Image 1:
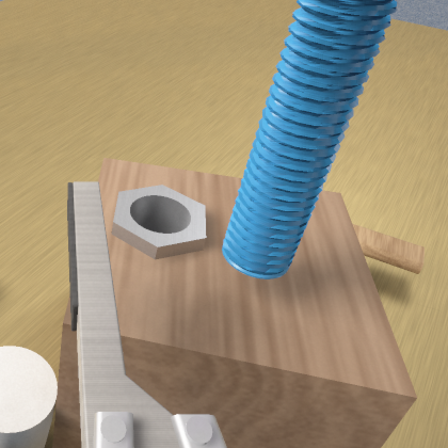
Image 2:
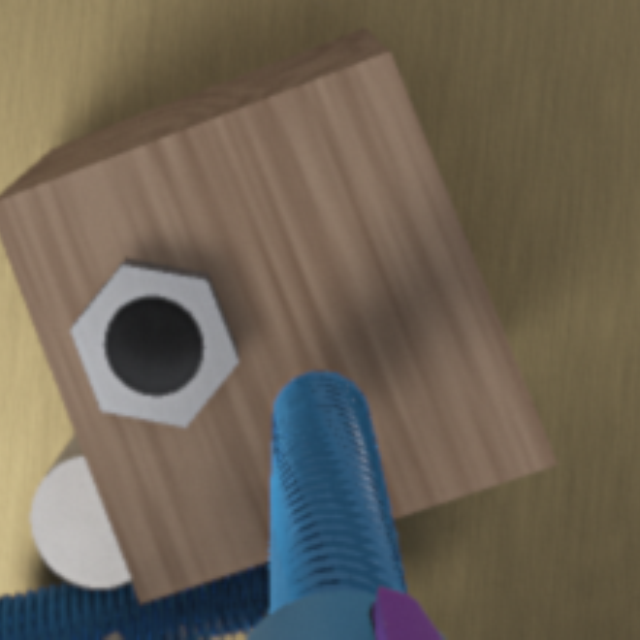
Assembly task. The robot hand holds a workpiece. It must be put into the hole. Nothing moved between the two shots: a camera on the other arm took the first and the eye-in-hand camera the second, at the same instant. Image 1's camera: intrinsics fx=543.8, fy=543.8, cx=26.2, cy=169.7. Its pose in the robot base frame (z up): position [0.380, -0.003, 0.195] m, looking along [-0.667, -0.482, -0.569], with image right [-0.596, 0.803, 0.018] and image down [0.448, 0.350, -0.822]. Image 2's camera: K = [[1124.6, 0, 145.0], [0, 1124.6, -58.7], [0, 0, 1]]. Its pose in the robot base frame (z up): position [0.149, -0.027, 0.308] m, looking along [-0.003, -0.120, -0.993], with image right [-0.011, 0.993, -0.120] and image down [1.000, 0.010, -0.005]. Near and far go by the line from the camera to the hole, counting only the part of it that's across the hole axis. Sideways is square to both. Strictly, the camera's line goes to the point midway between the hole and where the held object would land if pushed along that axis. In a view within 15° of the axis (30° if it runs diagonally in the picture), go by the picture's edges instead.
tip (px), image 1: (254, 257)
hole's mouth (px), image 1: (160, 213)
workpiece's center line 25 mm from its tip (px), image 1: (278, 190)
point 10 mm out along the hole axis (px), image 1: (164, 190)
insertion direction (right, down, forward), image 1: [-0.02, 0.82, 0.57]
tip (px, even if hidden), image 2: (321, 418)
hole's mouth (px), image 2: (153, 346)
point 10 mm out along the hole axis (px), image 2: (148, 363)
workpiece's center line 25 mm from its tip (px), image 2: (327, 477)
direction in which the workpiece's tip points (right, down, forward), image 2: [0.12, 0.00, 0.99]
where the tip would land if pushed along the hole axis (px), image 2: (320, 404)
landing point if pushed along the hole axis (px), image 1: (249, 273)

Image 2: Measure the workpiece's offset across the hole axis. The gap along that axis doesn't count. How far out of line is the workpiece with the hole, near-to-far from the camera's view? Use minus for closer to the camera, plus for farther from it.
+6.8 mm

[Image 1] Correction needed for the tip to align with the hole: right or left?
left

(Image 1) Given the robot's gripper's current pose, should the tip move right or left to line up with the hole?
left
